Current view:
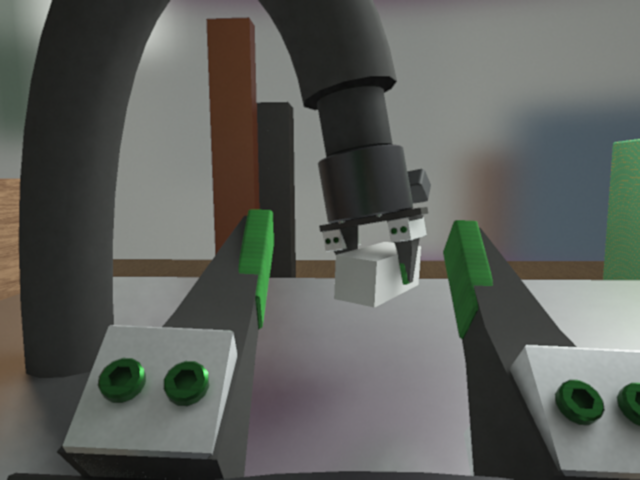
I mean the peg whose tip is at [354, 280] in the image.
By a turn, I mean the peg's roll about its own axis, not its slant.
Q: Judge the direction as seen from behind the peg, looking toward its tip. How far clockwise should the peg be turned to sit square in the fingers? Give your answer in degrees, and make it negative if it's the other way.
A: 14

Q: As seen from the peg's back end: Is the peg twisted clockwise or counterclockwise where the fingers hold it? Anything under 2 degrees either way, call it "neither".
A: Counterclockwise

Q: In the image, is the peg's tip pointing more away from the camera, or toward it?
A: Toward

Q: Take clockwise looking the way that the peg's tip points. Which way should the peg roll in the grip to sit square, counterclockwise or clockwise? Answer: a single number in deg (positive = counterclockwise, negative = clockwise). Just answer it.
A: -14

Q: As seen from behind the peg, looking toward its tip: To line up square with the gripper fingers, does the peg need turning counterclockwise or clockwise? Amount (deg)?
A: Clockwise, 14 degrees
